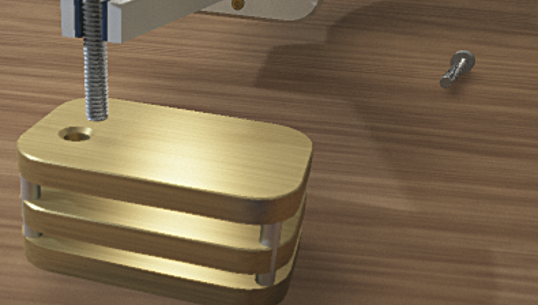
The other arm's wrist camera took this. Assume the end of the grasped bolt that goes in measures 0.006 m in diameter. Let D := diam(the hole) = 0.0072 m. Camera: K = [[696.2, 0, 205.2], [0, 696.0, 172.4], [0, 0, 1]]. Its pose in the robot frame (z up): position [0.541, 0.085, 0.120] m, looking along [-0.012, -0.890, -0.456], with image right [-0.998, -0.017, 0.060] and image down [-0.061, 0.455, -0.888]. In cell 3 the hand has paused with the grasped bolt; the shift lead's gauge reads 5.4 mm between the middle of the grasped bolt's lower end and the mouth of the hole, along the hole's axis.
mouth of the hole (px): (76, 133)
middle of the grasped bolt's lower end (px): (97, 117)
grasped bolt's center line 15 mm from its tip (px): (95, 64)
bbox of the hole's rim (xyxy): [63, 128, 90, 139]
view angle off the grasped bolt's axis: 61.5 deg
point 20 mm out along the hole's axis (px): (74, 61)
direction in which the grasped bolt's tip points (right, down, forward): [-0.06, 0.84, 0.54]
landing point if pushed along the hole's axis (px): (97, 135)
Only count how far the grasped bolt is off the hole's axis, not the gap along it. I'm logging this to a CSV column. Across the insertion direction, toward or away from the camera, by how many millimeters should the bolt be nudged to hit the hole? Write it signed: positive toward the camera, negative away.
-1.6
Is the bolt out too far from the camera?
No
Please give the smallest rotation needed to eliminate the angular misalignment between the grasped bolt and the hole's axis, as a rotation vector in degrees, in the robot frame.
[6, 0, 0]
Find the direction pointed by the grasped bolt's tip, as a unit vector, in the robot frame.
[0.00, -0.10, -1.00]
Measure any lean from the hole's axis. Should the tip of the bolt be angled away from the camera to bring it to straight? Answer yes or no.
no
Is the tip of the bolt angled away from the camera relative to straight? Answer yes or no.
yes
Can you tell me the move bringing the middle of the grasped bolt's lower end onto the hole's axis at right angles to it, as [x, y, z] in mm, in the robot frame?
[5.6, -0.6, 0.0]
